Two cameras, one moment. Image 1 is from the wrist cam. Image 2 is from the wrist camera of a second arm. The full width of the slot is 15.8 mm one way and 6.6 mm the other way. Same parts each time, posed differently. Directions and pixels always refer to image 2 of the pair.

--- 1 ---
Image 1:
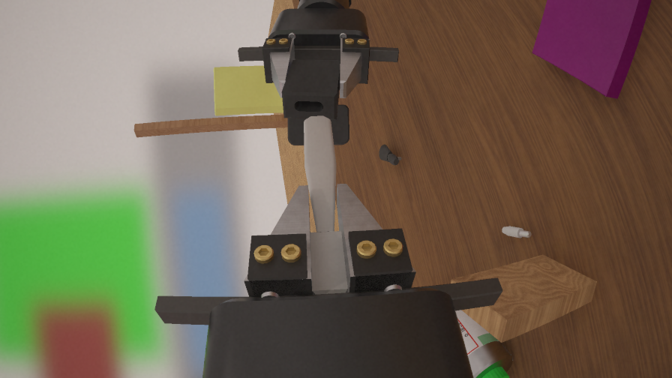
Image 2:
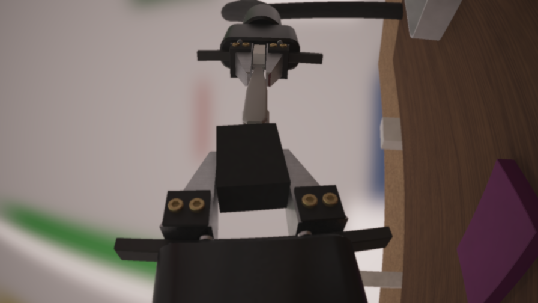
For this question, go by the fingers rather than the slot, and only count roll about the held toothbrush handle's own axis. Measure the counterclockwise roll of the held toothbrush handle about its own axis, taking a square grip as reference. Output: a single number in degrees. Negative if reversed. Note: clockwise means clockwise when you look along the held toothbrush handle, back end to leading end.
0.0
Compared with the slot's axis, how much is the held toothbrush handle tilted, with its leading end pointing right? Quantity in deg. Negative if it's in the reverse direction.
-7.4
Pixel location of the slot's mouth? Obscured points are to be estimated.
[245, 136]
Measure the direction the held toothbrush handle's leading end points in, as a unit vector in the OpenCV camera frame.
[-0.02, 0.62, -0.78]

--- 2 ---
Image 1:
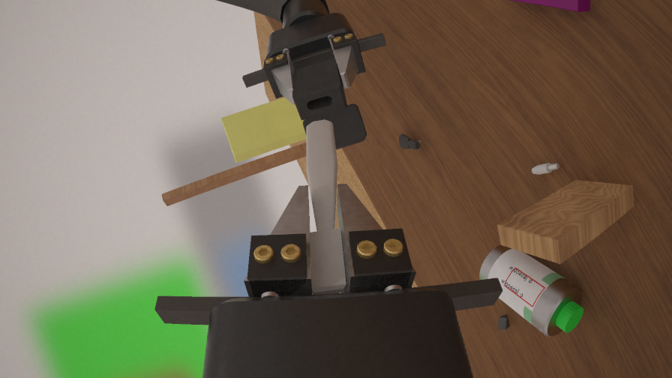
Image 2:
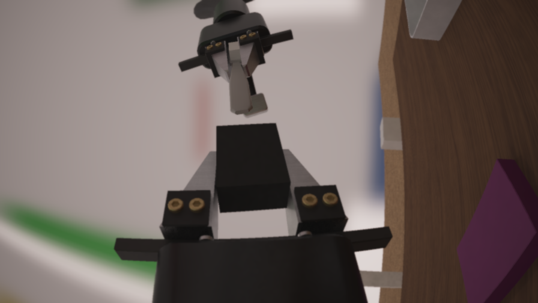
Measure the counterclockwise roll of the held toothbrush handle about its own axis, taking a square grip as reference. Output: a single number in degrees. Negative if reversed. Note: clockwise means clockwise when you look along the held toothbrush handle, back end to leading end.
8.9
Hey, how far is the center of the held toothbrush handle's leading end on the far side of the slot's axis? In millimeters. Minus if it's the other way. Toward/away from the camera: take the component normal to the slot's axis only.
5
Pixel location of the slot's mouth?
[245, 136]
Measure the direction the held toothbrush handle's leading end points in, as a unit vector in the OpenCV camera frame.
[0.12, 0.63, -0.77]

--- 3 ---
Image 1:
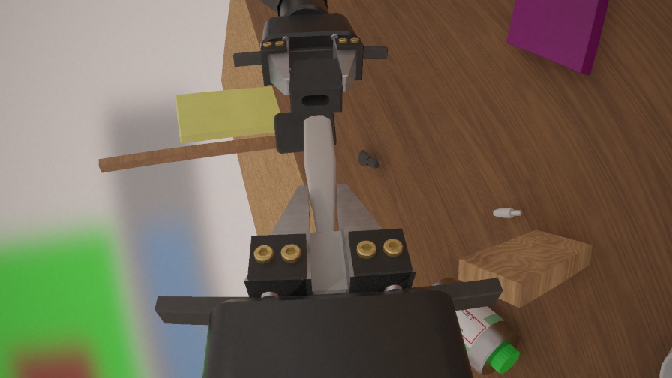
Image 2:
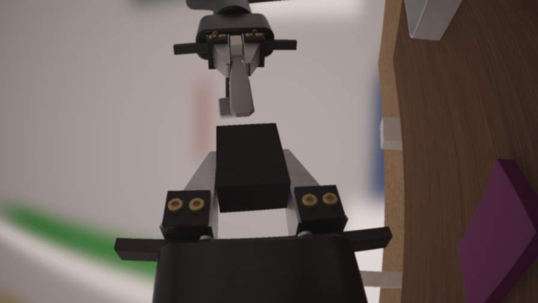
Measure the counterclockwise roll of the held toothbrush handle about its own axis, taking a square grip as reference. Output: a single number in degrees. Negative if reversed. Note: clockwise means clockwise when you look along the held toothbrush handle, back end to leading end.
0.0
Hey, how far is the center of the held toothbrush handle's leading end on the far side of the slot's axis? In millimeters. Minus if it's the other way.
0
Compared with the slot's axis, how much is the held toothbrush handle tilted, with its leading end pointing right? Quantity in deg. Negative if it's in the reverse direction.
0.0
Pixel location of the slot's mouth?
[245, 136]
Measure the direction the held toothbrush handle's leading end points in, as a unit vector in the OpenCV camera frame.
[0.12, 0.67, -0.74]

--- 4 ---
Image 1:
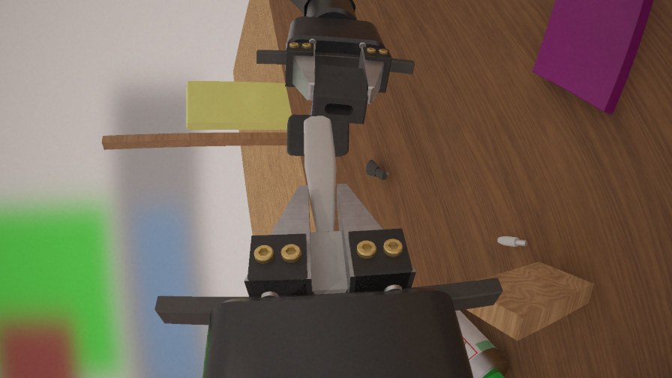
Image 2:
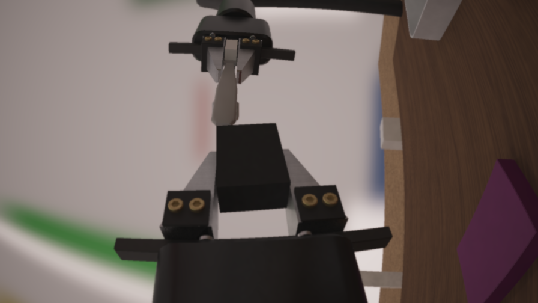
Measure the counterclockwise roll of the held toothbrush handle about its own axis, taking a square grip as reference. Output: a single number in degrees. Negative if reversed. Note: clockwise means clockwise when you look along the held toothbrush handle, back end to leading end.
0.0
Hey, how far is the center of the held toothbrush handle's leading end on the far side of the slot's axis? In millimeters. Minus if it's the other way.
0
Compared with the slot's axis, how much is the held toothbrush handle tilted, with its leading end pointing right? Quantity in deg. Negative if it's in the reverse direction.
-4.2
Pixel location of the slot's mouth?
[245, 136]
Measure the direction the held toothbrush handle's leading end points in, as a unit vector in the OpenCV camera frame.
[0.04, 0.67, -0.74]
